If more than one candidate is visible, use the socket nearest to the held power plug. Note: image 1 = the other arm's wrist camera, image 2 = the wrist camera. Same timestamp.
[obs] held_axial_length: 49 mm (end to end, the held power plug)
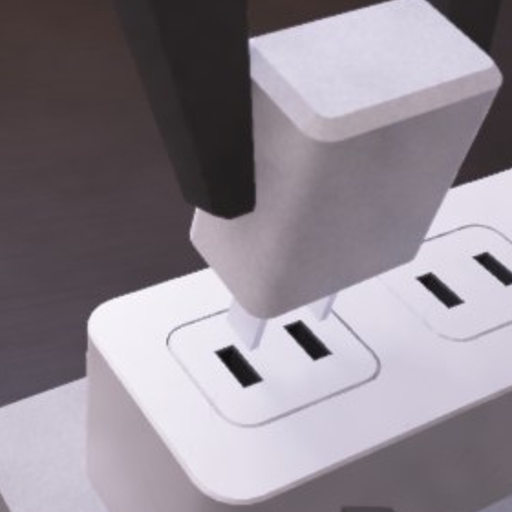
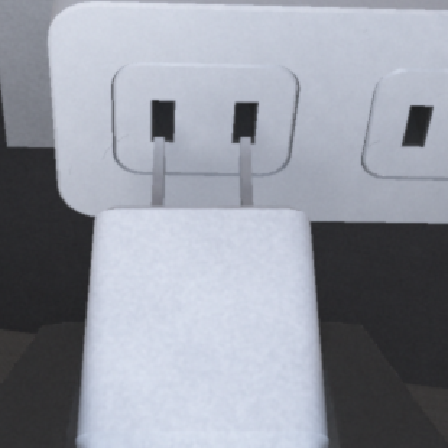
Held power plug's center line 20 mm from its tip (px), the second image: [202, 263]
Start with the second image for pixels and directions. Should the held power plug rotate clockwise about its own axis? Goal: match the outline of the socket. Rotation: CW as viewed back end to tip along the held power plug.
Yes
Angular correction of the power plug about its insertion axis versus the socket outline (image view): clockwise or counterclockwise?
clockwise
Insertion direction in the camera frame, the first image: [-0.07, 0.75, 0.66]
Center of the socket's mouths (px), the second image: [204, 122]
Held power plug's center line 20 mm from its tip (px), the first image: [310, 229]
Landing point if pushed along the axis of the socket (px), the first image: [270, 352]
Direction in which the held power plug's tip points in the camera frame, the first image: [-0.14, 0.65, 0.75]
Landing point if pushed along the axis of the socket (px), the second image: [201, 120]
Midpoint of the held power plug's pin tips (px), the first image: [276, 320]
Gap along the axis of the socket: 6.6 mm
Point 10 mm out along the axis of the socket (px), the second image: [205, 166]
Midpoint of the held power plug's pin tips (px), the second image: [202, 148]
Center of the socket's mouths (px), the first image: [273, 352]
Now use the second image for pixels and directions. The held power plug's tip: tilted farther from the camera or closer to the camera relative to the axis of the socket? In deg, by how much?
9 deg closer
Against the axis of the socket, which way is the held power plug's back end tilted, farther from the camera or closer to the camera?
Farther
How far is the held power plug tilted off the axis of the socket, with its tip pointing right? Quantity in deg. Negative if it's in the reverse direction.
+1
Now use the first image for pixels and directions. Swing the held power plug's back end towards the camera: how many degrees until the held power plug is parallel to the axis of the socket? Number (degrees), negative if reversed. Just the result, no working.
-7
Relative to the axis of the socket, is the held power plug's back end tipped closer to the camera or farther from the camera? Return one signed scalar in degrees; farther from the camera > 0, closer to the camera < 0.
-7
